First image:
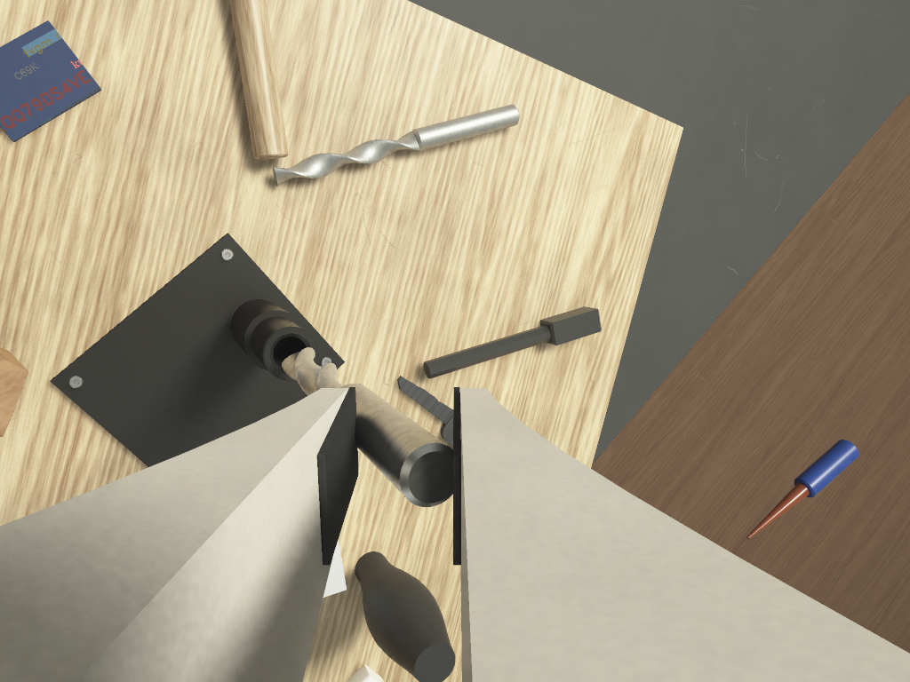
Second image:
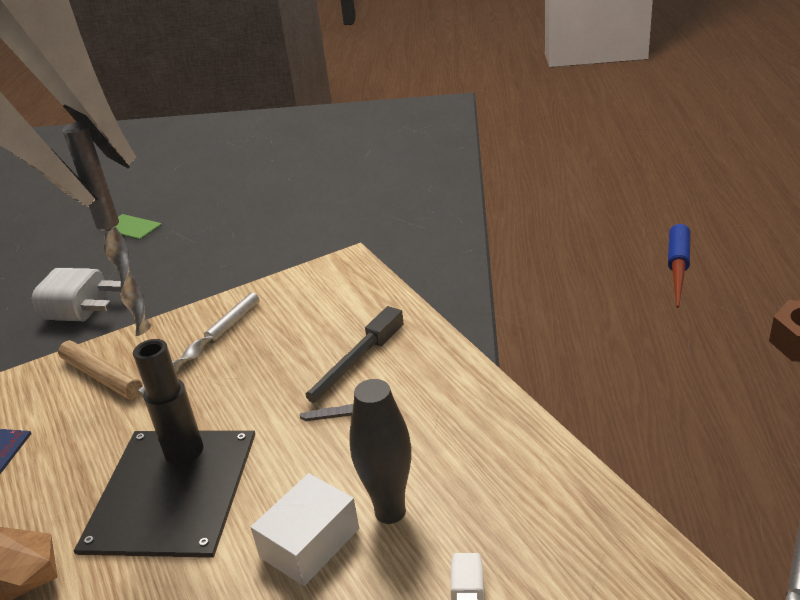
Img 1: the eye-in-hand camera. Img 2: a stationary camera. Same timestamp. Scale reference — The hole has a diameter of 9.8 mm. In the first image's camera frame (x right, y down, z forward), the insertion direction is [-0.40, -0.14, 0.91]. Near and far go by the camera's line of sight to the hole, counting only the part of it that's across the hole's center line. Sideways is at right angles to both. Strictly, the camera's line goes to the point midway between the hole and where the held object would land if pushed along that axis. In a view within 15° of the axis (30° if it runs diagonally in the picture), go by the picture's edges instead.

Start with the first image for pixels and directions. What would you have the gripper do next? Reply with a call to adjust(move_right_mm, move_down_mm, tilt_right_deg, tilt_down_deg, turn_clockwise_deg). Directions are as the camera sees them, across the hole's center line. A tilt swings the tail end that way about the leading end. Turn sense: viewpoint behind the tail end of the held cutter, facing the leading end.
adjust(0.0, 0.0, 0, 0, 0)
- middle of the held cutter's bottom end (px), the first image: [298, 360]
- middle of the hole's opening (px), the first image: [291, 353]
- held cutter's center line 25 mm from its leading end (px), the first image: [318, 377]
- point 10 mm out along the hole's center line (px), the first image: [297, 359]
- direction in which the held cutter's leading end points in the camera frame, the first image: [-0.40, -0.14, 0.91]
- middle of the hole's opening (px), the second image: [149, 348]
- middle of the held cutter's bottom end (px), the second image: [143, 330]
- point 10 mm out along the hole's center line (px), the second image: [143, 331]
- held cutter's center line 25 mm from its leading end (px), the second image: [127, 284]
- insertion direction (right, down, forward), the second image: [0.10, 0.82, 0.56]
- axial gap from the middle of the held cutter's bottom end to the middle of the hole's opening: 10.6 mm
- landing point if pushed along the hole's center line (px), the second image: [149, 348]
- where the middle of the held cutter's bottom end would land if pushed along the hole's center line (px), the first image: [291, 353]
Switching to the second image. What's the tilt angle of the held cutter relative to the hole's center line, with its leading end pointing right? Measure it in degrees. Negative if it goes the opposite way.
0
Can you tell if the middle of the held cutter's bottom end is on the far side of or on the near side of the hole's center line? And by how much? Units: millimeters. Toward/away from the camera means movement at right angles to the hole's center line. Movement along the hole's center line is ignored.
0.1 mm to the far side
